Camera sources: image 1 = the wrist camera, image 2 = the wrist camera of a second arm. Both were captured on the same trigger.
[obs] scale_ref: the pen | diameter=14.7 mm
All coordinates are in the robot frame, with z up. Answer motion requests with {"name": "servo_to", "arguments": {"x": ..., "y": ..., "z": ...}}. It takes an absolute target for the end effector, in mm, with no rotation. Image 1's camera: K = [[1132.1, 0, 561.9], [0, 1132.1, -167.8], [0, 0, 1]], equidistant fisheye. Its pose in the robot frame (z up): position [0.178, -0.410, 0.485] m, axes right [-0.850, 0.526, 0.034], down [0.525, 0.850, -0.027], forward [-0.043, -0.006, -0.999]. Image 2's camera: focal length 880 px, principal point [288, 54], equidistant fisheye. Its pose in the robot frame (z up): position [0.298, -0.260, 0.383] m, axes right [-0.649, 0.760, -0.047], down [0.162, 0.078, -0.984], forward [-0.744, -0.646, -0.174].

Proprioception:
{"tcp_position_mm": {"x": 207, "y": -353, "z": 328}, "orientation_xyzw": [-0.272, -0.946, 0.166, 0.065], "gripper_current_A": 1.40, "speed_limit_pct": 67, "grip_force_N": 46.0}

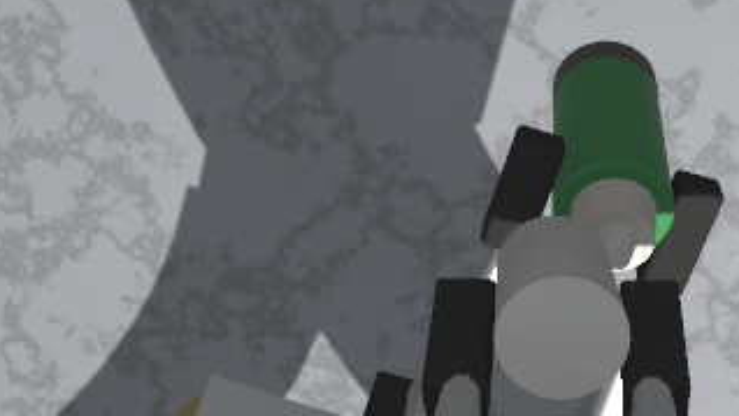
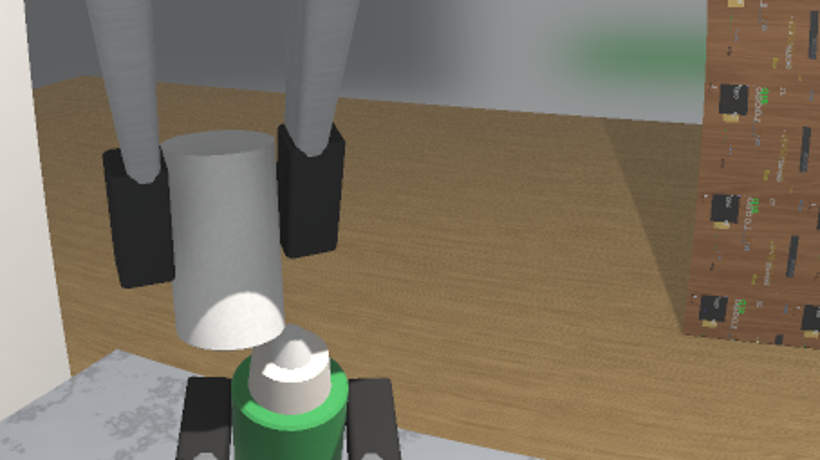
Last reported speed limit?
67%
